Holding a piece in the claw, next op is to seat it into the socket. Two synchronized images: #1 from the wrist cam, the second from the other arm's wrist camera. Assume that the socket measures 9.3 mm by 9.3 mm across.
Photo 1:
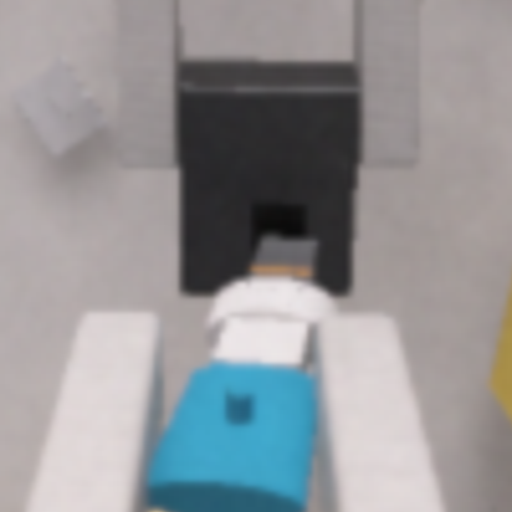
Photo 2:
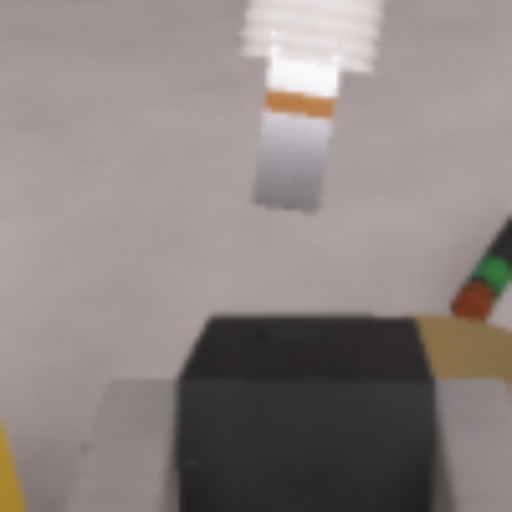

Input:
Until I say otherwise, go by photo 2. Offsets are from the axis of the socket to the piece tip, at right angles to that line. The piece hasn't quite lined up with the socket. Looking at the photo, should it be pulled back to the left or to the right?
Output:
It should be pulled back to the right.
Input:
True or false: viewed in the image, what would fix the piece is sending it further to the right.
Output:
True
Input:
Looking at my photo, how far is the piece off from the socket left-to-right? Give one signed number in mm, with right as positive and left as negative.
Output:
-1 mm
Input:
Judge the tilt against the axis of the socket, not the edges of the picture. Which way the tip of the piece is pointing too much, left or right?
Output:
It points too much to the left.
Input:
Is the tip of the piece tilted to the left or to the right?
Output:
The tip is tilted to the left.
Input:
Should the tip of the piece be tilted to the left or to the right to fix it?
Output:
The tip should be tilted to the right.
